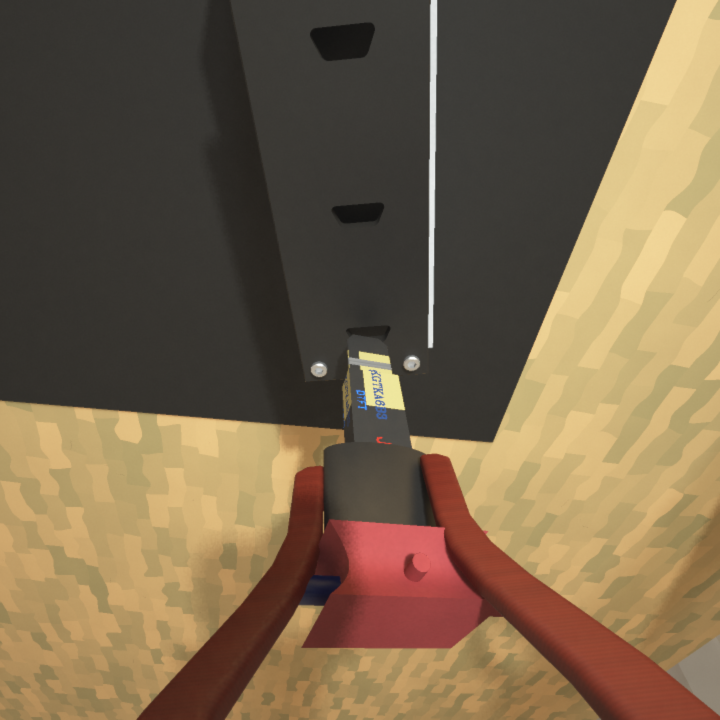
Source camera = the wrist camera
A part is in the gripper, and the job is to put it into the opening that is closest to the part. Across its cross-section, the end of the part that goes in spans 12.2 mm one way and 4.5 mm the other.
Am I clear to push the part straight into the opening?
No. Swing the part's rear end 4° left and 6° towards the camera, pivoting on its leading end. Turn it 20° counterclockwise, as seen from its rear end. Move the part 1.3 mm right and 1.3 mm away from the camera. Then push it straight in.
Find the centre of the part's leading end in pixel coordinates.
(364, 340)
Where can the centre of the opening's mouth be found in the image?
(368, 335)
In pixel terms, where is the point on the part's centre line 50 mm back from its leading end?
(382, 488)
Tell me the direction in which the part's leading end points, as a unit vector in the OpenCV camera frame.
[-0.07, -0.66, 0.75]
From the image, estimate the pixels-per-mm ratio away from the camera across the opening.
2.7
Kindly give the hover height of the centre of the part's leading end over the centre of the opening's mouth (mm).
5.1 mm
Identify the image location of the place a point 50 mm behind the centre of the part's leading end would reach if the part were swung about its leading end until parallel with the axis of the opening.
(366, 473)
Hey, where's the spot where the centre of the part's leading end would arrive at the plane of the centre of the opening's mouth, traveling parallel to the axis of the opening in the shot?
(364, 331)
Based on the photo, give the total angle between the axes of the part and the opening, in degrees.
7°
